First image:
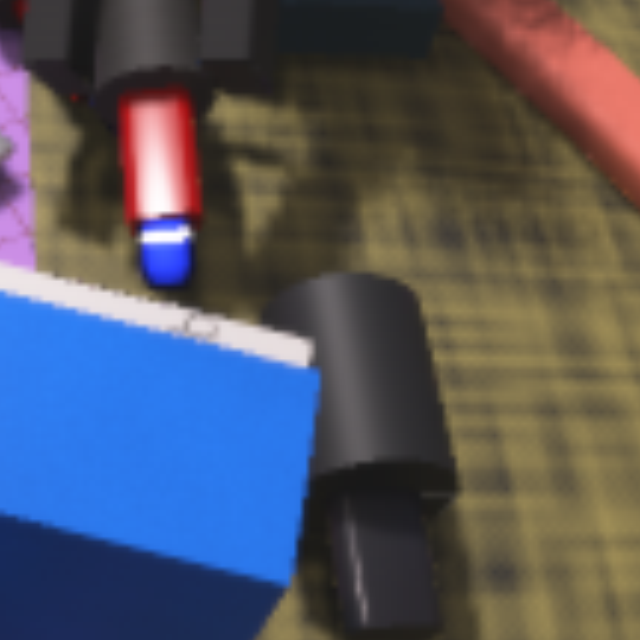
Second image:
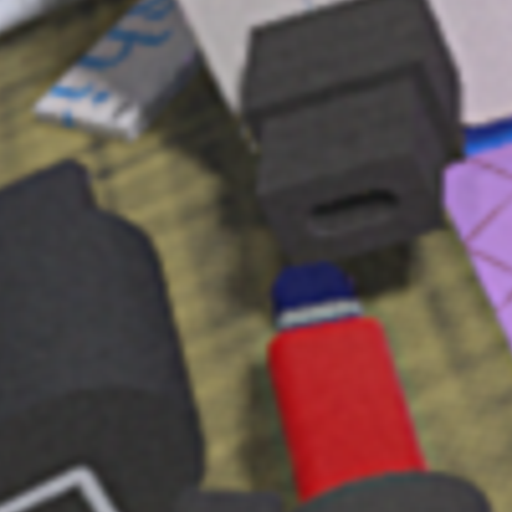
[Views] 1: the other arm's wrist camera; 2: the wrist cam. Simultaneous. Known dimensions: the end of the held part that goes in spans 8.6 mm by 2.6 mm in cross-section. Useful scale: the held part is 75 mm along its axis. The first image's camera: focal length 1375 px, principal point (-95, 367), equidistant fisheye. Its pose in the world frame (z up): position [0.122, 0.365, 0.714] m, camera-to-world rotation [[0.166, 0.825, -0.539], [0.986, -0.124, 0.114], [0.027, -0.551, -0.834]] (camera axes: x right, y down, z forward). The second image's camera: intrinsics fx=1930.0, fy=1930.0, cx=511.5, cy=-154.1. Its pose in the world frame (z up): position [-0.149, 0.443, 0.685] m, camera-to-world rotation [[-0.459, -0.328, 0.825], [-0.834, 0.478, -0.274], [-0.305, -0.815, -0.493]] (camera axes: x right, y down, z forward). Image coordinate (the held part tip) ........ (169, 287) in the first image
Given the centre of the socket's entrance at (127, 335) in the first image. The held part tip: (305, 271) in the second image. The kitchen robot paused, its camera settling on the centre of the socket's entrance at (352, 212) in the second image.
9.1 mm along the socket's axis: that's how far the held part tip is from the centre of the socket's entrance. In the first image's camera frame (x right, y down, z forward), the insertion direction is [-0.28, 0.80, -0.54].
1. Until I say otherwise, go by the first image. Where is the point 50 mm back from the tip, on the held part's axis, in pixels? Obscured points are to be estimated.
(151, 49)

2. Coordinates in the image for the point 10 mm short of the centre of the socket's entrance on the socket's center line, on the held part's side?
(139, 281)

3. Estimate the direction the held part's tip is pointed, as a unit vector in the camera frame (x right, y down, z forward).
[-0.06, 0.84, -0.54]

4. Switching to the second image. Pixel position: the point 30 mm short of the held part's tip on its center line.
(360, 474)

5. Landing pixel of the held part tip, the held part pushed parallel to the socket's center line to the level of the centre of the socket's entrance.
(308, 212)

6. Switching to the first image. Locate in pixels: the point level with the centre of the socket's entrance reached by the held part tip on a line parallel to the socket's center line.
(158, 336)

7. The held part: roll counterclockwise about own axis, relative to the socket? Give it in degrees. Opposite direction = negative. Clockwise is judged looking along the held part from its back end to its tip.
-17

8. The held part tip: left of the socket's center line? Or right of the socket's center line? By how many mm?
right, 4.5 mm

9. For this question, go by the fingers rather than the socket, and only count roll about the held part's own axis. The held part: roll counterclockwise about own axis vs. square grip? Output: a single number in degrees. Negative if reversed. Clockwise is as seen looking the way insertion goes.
6

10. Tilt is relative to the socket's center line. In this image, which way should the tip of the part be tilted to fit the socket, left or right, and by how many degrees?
Left, 13 degrees

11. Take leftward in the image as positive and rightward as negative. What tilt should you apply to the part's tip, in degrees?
13°

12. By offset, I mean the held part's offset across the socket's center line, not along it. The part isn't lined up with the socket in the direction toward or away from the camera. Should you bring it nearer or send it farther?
Farther

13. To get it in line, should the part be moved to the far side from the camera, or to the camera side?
To the far side from the camera, 1.4 mm.
